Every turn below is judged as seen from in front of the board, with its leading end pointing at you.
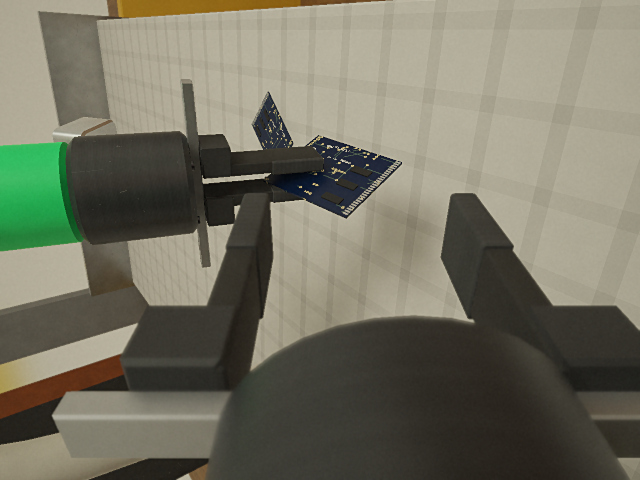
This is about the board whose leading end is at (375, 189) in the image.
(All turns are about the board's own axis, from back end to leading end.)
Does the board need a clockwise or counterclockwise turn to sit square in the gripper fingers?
Clockwise

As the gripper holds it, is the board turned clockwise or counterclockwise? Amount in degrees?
Counterclockwise, 20 deg
